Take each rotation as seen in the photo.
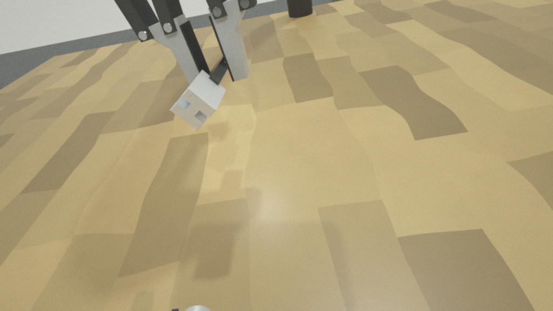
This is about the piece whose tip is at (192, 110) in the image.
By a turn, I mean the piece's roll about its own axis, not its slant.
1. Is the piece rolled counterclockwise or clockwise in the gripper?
Counterclockwise
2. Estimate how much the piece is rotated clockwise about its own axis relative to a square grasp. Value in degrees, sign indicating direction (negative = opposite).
-31
